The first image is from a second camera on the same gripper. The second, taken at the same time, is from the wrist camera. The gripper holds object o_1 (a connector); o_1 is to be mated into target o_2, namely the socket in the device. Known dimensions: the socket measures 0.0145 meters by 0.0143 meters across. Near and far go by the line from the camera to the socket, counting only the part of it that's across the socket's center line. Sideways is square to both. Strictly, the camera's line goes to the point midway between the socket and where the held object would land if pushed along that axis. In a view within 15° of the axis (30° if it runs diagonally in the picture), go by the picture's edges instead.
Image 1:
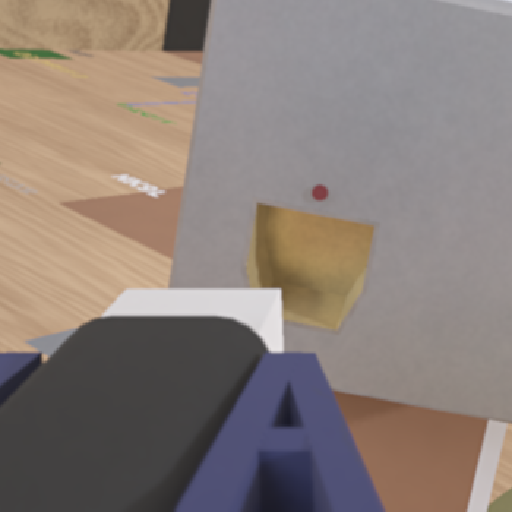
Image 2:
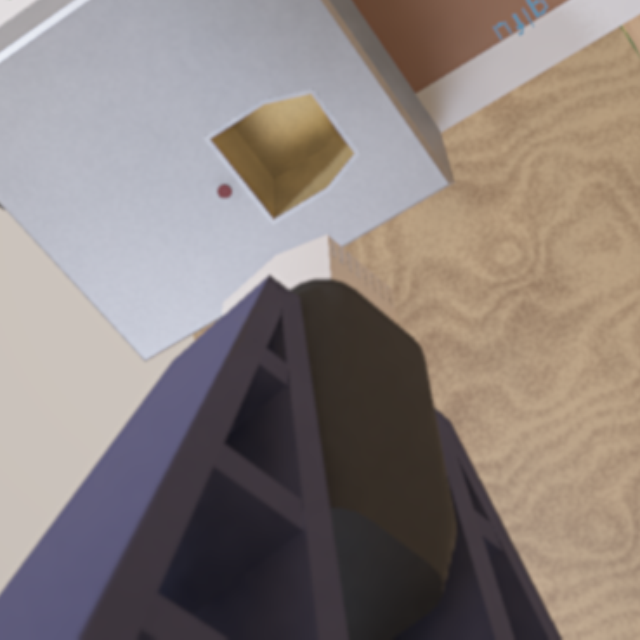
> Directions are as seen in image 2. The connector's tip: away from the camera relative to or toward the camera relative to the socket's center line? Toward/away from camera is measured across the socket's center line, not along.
Away
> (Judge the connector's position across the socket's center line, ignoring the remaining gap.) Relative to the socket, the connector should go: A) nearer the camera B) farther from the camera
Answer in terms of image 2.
A
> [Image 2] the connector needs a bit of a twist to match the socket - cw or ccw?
cw
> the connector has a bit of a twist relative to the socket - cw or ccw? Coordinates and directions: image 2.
ccw
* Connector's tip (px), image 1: [208, 358]
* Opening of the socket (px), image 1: [306, 269]
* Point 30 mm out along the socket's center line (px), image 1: [258, 375]
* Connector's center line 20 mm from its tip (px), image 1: [142, 471]
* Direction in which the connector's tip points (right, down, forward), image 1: [0.00, -0.22, 0.98]
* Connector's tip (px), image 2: [314, 300]
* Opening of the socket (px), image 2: [287, 152]
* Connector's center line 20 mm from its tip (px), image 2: [319, 417]
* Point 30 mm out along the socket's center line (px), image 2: [288, 275]
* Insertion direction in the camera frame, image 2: [0.00, -0.49, 0.87]
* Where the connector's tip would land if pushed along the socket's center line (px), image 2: [309, 180]
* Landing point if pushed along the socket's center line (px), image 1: [265, 261]
